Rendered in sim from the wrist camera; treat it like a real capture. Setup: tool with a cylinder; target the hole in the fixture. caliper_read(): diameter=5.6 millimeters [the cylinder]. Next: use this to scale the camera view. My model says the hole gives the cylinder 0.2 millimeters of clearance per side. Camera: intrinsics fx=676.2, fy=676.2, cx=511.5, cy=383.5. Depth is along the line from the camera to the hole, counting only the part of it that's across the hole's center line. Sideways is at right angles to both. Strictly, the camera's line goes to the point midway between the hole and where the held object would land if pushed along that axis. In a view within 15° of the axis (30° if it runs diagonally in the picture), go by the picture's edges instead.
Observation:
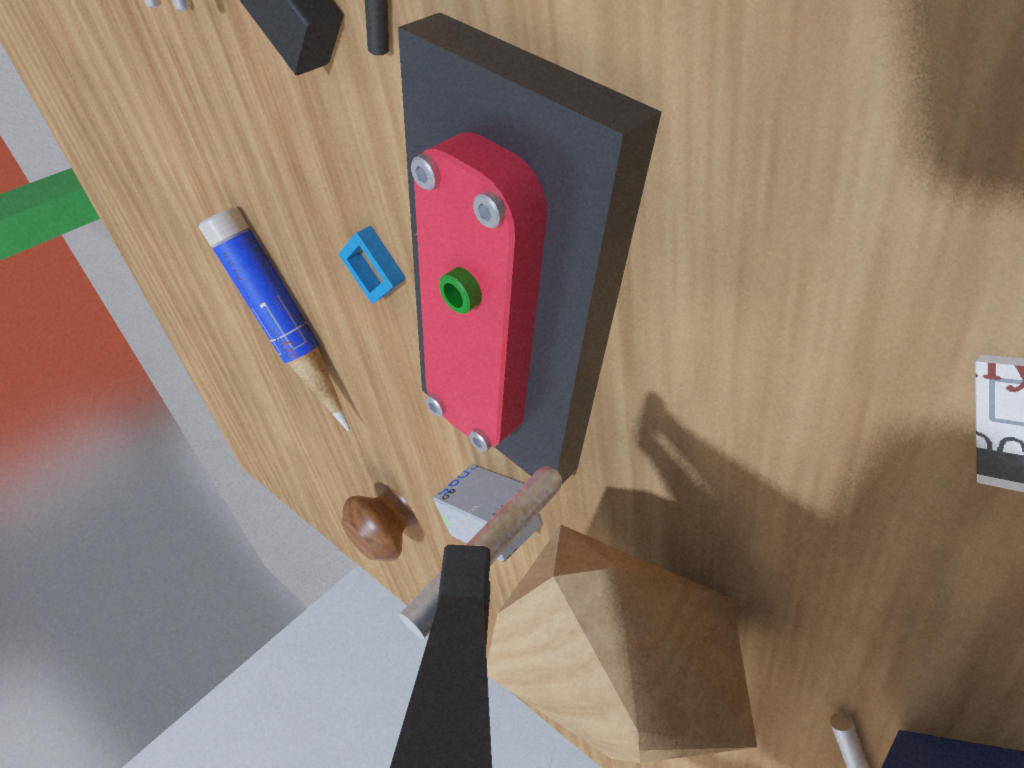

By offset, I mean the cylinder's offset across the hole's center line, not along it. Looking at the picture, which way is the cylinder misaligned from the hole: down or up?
Down
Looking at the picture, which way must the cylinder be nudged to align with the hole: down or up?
Up
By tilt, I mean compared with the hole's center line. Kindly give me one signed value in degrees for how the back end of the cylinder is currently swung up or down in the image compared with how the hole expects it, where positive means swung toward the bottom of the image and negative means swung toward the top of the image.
+3°
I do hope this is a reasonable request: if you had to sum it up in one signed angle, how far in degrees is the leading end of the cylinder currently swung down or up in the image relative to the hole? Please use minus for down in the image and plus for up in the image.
+3°
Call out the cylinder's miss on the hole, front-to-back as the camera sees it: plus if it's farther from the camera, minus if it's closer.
-13.9 mm
